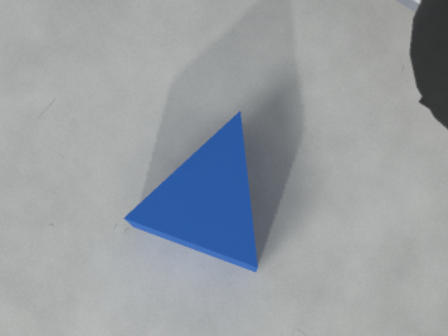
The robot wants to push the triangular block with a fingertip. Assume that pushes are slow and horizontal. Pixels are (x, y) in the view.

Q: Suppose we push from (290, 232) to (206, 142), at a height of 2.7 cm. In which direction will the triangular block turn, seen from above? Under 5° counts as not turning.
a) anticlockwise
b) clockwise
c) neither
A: a
